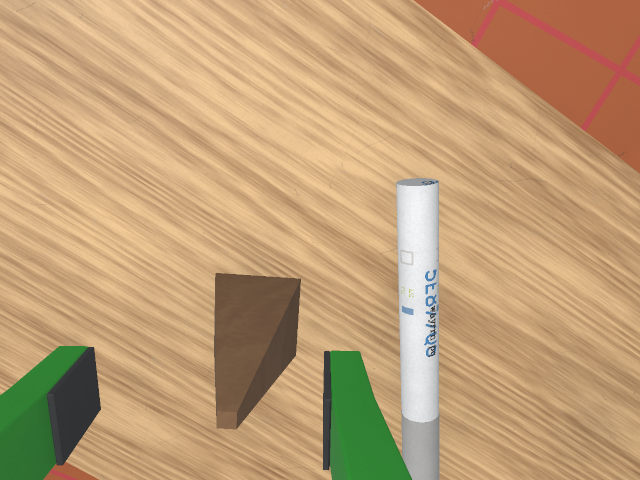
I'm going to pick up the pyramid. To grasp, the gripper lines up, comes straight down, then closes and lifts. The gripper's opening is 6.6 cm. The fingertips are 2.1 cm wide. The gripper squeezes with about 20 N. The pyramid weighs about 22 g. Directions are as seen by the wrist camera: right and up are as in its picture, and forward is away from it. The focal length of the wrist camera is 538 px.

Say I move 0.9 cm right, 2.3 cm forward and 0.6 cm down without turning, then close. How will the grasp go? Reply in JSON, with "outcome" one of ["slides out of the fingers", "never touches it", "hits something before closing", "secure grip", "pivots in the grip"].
{"outcome": "secure grip"}
